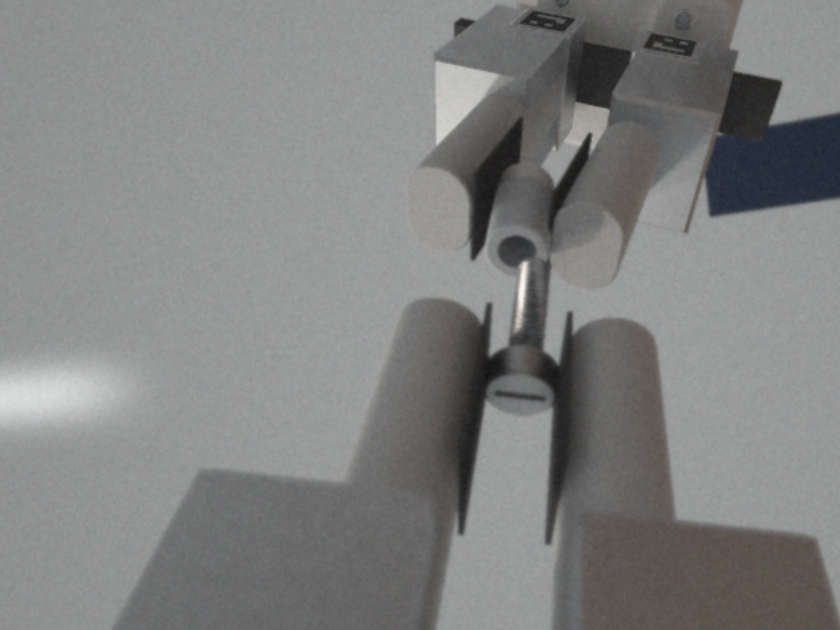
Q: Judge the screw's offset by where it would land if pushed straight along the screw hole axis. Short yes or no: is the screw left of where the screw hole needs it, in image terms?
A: No
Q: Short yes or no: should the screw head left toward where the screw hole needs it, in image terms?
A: Yes
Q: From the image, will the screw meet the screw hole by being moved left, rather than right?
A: Yes
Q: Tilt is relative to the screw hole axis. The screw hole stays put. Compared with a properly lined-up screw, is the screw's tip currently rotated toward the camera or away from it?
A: The tip is rotated 5° toward the camera.
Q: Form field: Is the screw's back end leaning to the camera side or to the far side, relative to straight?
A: The back end leans 5° to the far side.
